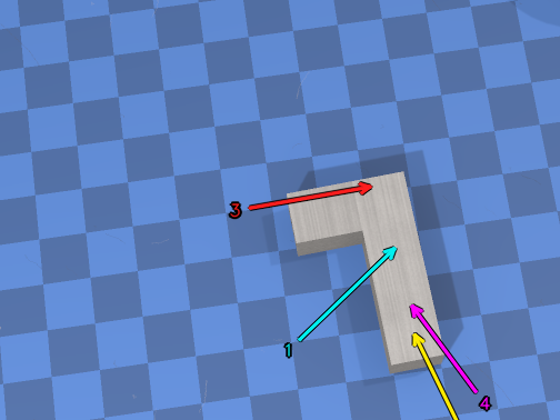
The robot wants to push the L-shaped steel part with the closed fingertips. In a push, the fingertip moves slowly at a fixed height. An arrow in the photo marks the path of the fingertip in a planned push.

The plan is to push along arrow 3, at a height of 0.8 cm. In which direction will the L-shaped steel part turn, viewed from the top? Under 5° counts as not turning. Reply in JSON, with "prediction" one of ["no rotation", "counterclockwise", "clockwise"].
{"prediction": "clockwise"}

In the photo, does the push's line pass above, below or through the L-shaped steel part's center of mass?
Above it

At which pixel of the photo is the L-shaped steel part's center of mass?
(377, 258)
